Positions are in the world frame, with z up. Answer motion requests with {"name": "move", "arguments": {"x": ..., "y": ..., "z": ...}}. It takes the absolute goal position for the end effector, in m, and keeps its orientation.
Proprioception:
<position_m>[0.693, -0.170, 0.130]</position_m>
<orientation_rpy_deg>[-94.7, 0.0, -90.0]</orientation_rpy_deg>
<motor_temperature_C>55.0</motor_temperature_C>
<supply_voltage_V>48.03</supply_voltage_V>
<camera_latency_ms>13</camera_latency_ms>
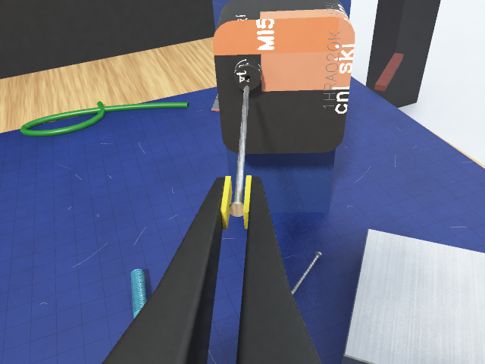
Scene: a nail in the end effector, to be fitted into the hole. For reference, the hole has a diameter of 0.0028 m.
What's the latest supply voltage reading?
48.03 V
